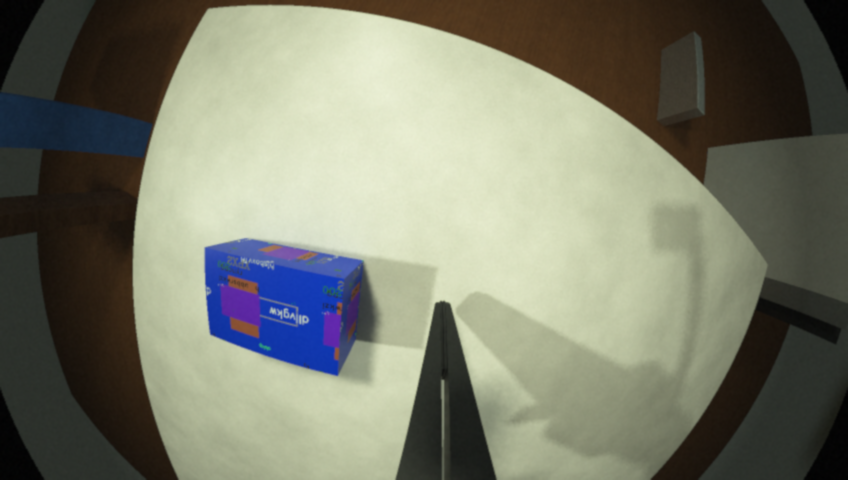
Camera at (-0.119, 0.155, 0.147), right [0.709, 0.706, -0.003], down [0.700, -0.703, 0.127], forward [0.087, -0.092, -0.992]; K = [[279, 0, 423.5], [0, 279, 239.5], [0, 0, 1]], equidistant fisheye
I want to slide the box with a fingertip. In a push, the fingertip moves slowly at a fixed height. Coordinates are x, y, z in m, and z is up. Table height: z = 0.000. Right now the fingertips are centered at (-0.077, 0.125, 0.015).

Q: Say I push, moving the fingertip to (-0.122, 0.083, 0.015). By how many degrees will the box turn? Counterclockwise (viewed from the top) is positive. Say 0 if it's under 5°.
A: 0
